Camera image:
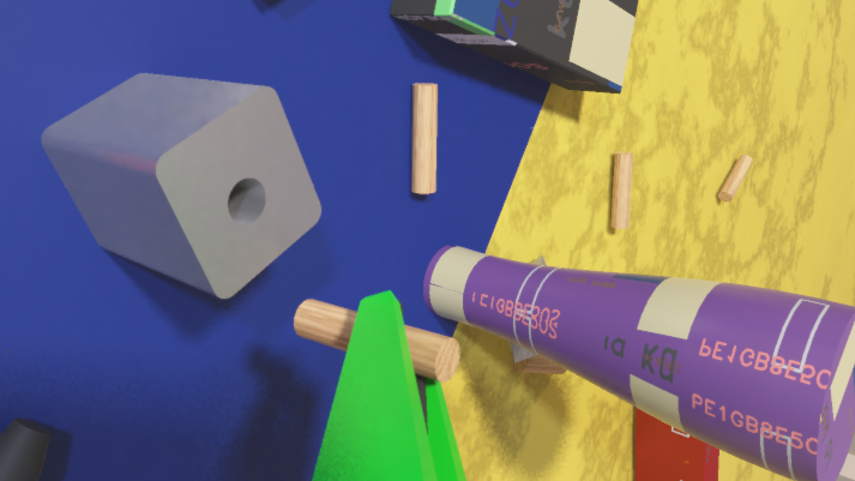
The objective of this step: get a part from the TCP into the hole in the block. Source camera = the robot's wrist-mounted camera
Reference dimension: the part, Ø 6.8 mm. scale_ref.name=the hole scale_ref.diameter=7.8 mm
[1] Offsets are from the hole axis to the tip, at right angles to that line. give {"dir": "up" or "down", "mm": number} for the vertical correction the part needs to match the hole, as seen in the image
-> {"dir": "up", "mm": 15.3}
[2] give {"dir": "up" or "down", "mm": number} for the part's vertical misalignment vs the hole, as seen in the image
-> {"dir": "down", "mm": 15.3}
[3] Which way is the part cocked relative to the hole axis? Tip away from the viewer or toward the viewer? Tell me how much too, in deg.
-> 3 degrees toward
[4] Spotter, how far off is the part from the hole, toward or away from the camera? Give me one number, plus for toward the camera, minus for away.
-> -19.1 mm
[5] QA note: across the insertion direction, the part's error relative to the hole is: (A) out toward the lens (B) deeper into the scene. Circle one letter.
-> B
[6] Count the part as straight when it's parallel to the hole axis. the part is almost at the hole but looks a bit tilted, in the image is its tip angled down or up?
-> its tip is angled down.
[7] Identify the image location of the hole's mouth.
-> (247, 201)
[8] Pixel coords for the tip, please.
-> (307, 318)
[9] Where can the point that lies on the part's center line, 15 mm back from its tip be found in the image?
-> (373, 338)
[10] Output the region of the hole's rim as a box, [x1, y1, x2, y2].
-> [227, 177, 265, 224]
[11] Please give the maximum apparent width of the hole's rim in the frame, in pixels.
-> 47
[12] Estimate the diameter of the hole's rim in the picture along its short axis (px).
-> 37
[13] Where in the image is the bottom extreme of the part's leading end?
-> (302, 337)
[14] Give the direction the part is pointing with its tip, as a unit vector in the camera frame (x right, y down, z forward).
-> [-0.78, -0.09, 0.62]
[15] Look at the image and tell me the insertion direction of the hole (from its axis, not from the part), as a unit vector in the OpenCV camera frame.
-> [-0.72, -0.13, 0.68]
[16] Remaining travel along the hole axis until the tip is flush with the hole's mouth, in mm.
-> 3.2 mm
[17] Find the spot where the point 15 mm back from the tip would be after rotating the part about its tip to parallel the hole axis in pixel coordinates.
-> (368, 342)
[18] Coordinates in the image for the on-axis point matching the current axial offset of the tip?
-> (259, 204)
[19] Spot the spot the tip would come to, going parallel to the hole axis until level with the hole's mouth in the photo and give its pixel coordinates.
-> (295, 313)
